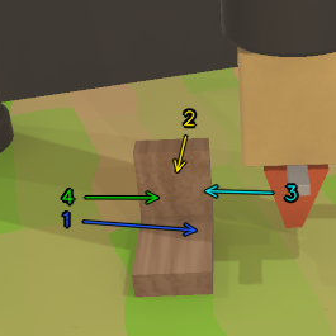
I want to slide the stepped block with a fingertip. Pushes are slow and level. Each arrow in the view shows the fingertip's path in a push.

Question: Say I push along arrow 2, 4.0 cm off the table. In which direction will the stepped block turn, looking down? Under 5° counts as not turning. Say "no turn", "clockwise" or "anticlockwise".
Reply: no turn
